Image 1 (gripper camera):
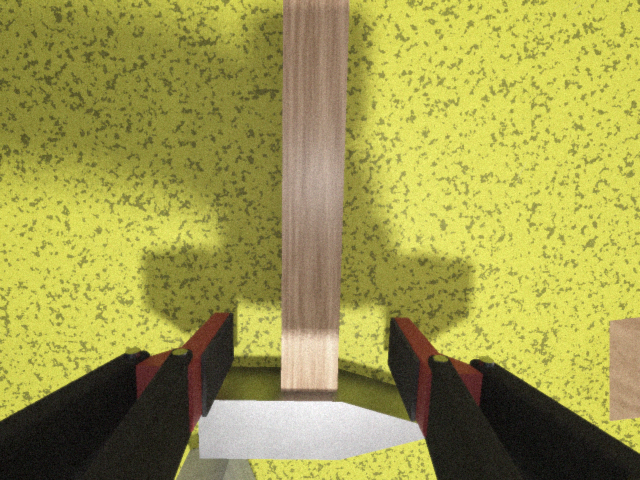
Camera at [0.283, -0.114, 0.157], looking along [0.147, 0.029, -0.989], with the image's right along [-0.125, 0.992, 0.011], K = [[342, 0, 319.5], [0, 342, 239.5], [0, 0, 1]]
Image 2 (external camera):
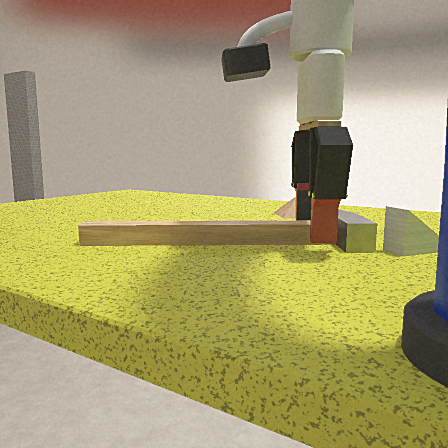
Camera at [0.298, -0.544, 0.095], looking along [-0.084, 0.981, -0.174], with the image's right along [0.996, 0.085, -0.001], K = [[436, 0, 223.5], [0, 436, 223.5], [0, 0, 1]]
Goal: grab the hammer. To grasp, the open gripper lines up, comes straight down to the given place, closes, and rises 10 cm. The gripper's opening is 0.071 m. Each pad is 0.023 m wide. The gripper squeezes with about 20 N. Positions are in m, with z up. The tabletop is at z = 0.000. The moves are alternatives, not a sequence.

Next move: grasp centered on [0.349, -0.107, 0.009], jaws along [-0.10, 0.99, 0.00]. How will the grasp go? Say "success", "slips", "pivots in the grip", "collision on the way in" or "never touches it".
success

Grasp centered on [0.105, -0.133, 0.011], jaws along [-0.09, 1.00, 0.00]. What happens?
The fingers miss it, and close on air.
